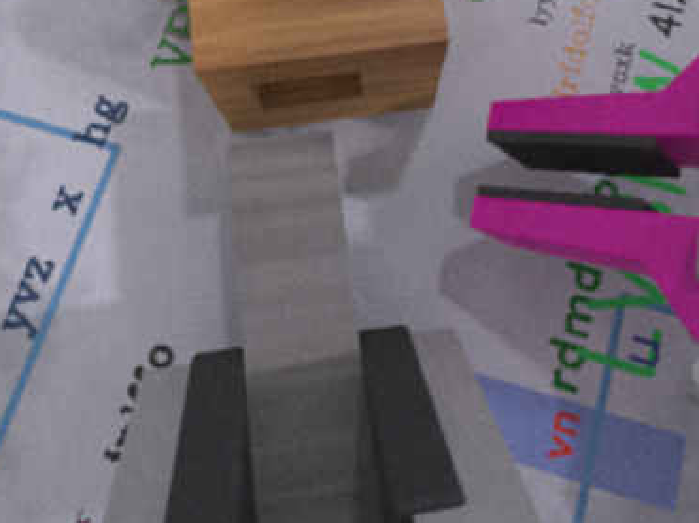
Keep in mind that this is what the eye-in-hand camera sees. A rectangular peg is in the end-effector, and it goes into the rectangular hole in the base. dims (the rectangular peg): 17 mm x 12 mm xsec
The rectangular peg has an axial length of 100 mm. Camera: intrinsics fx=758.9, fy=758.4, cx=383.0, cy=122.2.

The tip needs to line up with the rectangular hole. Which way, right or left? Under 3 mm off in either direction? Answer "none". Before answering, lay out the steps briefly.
Tip at (281, 145), rectangular hole at (309, 90)
Gap along the axis ≈ 7.4 mm
Pushed straight in, it lands at (277, 103)
Its miss has a component of 33.3 px left
Scale that way ≈ 5.99 px/mm
Offset = 33.3 / 5.99 = 5.6 mm
So: right
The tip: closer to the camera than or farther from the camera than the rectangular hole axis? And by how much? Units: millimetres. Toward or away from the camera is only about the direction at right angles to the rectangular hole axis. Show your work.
Tip at (281, 145), rectangular hole at (309, 90)
Gap along the axis ≈ 7.4 mm
Pushed straight in, it lands at (277, 103)
Its miss has a component of 9.5 px farther from the camera
Scale that way ≈ 1.95 px/mm
Offset = 9.5 / 1.95 = 4.9 mm
So: farther, 4.9 mm
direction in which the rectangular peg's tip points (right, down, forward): [-0.14, -0.95, 0.28]
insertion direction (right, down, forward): [-0.14, -0.95, 0.28]
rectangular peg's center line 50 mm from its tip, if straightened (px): (314, 465)
